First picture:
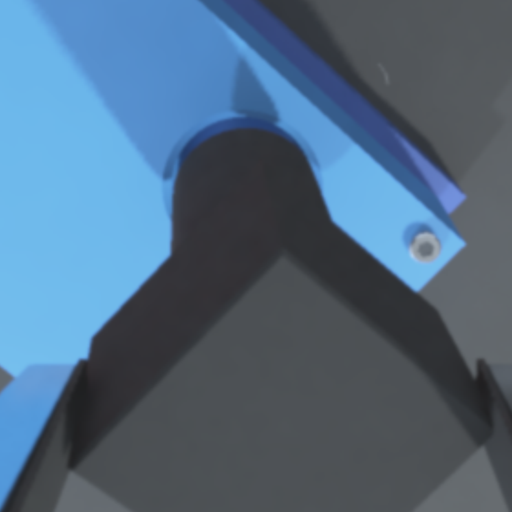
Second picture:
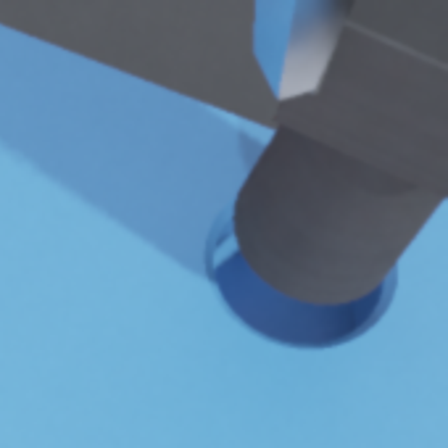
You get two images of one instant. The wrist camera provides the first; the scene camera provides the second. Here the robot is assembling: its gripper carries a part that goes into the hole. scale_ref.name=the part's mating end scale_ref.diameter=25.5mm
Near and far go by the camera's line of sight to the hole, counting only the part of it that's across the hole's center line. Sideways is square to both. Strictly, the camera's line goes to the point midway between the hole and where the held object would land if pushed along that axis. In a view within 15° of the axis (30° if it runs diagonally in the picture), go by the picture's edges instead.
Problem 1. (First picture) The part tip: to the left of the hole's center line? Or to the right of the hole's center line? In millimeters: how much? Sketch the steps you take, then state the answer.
Tip at (244, 193), hole at (242, 188)
Gap along the axis ≈ 6.5 mm
Pushed straight in, it lands at (245, 181)
Its miss has a component of 2.6 px right
Scale that way ≈ 5.45 px/mm
Offset = 2.6 / 5.45 = 0.5 mm
Answer: right, 0.5 mm

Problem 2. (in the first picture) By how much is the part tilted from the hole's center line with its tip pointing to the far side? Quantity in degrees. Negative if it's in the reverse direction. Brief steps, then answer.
If it were straight, the part would be seen about 18° from end-on
It's seen about 22° from end-on
Its rear end leans 22 - 18 = 4° to the far side, so its tip points to the near side
Answer: -4

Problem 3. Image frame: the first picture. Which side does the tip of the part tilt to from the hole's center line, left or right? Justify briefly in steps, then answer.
Tip at (244, 193)
50 mm back along its center line: (270, 341)
If it were straight, that would be at (238, 321)
The difference has a component of 33.2 px right
At about 8.07 px/mm, that's 33.2 / 8.07 = 4.1 mm
Its rear end leans asin(4.1 / 50) = 5° that way, so its tip points left
Answer: left

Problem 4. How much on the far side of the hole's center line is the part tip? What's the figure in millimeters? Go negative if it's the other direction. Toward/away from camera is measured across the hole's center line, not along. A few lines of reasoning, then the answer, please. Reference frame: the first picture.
The first picture: tip at (244, 193), hole at (242, 188)
The second picture: tip at (311, 234), hole at (301, 262)
Let g be the gap along the axis, d the offset away from the first picture's camera, and s the offset to the right in the first picture
s ≈ 0.5 mm
In the first picture it looks 0.8 mm out along the axis: 0.31 g + 0.95 d = 0.8
In the second picture it looks 4.5 mm out along the axis: 0.52 g - 0.64 d + 0.56 s = 4.5
Solving: g = 6.5 mm, d = -1.3 mm
Answer: -1.3
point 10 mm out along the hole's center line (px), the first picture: (241, 206)
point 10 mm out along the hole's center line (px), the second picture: (316, 230)
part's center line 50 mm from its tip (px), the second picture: (430, 61)
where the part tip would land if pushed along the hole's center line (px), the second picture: (301, 255)

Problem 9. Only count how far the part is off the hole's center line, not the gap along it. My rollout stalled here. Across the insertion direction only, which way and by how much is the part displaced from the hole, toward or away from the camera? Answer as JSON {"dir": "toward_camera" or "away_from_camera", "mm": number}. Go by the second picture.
{"dir": "away_from_camera", "mm": 1.3}

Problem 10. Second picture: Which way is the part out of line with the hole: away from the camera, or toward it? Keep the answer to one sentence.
It is out of line away from the camera.
